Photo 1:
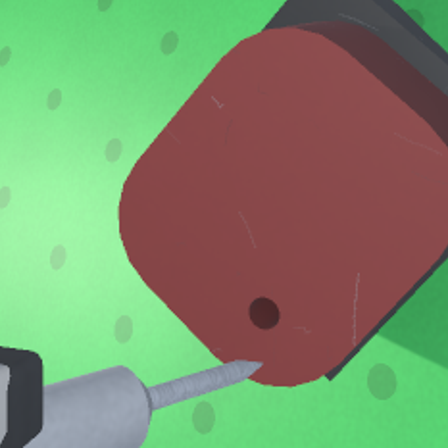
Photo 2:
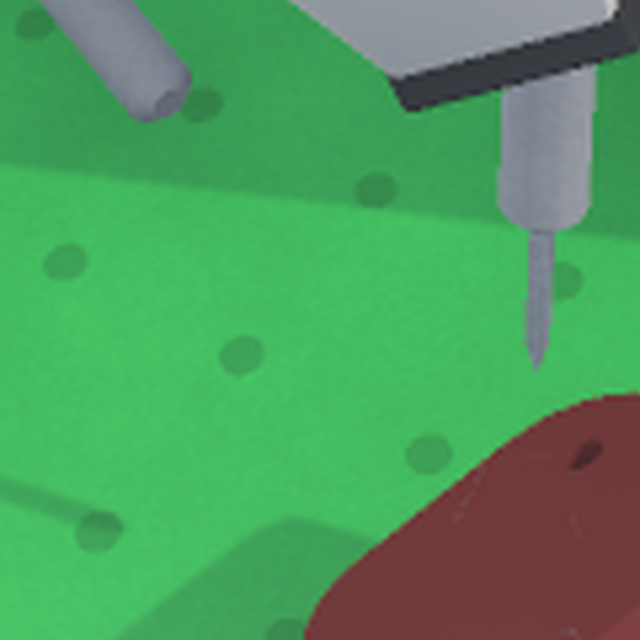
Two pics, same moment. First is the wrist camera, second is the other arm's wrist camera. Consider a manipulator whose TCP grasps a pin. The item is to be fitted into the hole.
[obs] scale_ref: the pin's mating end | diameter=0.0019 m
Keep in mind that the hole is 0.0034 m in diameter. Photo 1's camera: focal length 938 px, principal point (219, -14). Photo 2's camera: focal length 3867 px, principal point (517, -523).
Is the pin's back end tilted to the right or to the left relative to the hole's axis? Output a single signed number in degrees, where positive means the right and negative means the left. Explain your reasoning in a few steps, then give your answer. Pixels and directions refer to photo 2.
Leading end at (536, 370)
20 mm back along its center line: (545, 164)
If it were straight, that would be at (425, 159)
The difference has a component of 102.8 px to the right
At about 13.32 px/mm, that's 102.8 / 13.32 = 7.7 mm
Its back end leans asin(7.7 / 20) = 23° that way, so its leading end points to the left
So: 23
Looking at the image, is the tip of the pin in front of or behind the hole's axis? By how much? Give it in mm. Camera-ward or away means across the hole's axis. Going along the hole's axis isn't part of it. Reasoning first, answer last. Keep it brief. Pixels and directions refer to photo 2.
Photo 2: leading end at (536, 370), hole at (583, 454)
Photo 1: leading end at (261, 363), hole at (264, 313)
Let g be the gap along the axis, d the offset away from photo 2's camera, and s the offset to the right in photo 2
s ≈ -0.2 mm
In photo 2 it looks 7.3 mm out along the axis: 0.87 g + 0.49 d = 7.3
In photo 1 it looks 2.9 mm across the axis (right is positive): 0.94 d - 0.34 s = 2.9
Solving: g = 6.7 mm, d = 3.0 mm
So: 3.0 mm behind
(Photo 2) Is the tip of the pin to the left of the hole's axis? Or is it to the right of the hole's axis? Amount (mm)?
0.2 mm left
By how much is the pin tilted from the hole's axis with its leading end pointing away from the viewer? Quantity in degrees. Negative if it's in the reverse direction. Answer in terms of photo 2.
18
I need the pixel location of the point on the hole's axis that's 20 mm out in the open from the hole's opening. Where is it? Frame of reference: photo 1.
(195, 391)
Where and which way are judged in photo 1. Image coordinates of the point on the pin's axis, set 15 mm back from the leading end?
(137, 403)
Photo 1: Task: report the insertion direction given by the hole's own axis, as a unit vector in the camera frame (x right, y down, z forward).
[0.33, 0.00, 0.94]
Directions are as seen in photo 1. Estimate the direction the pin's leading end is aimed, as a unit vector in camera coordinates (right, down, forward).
[0.74, 0.05, 0.67]
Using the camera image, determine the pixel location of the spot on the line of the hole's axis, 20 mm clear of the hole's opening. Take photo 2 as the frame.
(473, 245)
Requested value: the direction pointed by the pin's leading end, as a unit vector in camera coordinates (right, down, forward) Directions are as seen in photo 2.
[-0.03, 0.88, 0.48]
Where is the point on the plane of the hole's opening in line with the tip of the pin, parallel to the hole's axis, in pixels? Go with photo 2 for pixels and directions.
(571, 438)
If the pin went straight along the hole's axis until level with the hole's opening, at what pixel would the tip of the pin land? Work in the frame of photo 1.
(280, 339)
